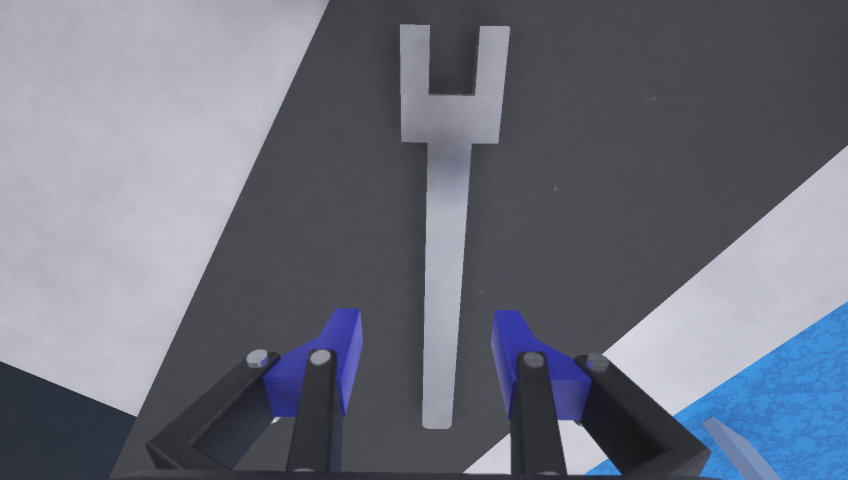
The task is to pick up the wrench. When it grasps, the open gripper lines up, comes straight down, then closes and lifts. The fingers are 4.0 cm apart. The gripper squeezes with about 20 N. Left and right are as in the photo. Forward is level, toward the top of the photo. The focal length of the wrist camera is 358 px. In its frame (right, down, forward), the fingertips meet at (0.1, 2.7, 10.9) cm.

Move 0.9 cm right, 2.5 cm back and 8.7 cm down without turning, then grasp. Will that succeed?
Yes.

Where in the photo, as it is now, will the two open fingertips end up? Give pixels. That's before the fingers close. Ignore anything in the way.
(407, 259) and (479, 260)

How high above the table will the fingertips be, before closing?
0.4 cm
